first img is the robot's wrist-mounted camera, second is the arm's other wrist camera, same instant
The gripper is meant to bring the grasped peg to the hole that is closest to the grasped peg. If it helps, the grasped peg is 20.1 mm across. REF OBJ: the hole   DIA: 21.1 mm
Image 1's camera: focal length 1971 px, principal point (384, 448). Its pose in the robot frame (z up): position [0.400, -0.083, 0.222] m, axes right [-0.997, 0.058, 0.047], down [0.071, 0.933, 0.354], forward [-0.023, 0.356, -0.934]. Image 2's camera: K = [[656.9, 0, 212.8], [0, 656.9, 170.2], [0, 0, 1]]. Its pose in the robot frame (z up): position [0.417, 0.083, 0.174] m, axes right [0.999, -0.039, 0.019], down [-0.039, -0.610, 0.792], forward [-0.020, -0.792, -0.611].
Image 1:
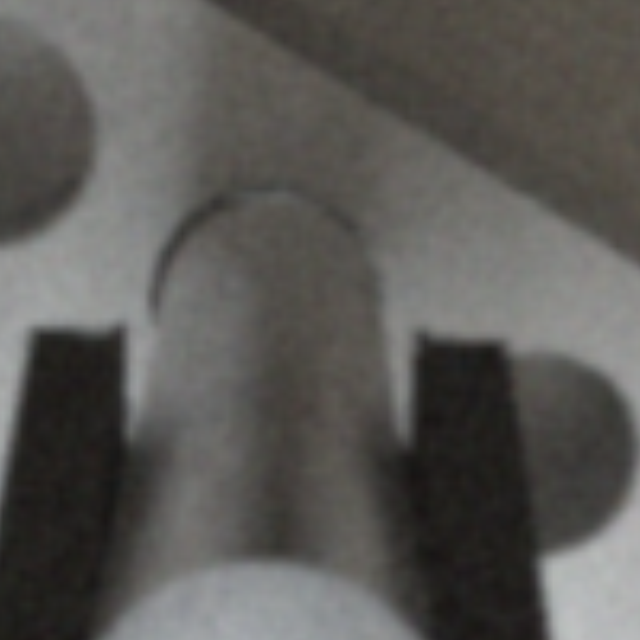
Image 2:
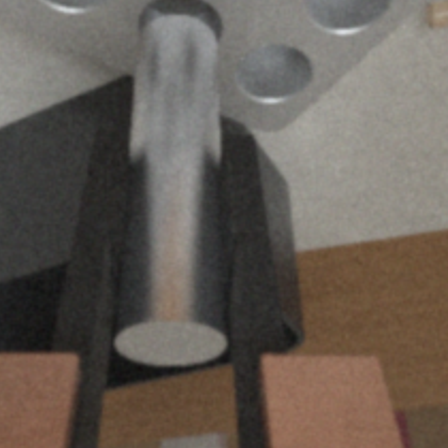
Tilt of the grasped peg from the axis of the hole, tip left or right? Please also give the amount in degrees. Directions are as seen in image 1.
0°

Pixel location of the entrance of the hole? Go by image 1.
(265, 300)

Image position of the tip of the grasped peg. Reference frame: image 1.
(271, 307)

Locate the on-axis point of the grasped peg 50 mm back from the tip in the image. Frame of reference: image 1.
(266, 516)

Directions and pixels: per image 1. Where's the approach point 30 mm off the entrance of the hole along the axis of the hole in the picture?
(262, 405)

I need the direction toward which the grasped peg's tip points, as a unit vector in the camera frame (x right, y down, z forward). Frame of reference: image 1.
[-0.05, -0.35, 0.93]

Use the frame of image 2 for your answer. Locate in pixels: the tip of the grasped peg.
(177, 45)

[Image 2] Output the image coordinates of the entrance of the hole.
(179, 29)

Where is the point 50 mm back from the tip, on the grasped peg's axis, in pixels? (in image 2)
(173, 206)

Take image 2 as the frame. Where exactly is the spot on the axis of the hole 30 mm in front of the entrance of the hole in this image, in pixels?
(178, 114)

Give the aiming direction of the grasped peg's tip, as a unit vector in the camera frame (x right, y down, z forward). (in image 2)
[-0.02, -0.79, 0.61]

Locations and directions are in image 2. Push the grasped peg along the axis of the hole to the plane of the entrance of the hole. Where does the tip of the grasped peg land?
(177, 31)

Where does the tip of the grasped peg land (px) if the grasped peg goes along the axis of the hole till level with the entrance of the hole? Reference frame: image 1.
(271, 291)
